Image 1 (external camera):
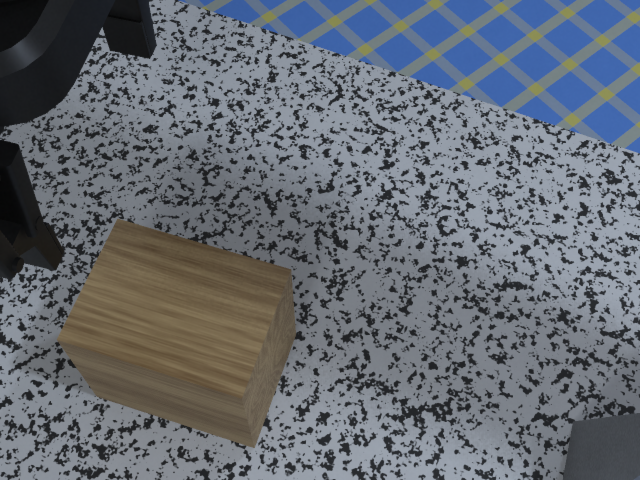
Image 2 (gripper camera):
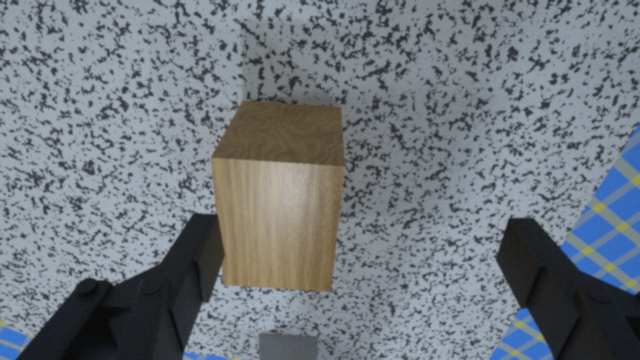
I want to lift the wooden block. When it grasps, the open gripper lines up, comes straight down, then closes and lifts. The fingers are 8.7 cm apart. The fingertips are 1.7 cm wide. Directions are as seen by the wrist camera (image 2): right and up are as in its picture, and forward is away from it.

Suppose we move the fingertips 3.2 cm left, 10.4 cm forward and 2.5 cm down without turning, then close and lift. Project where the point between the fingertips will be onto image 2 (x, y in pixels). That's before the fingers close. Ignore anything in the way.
(286, 254)

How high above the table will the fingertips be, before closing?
4.2 cm

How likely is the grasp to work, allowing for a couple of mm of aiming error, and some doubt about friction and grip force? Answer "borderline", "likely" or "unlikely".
likely

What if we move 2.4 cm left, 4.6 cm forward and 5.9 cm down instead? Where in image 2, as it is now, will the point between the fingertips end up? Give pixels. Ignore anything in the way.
(292, 357)

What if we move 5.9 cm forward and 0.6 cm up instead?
(347, 204)

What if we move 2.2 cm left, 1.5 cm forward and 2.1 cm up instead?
(293, 171)

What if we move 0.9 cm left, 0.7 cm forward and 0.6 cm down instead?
(332, 253)
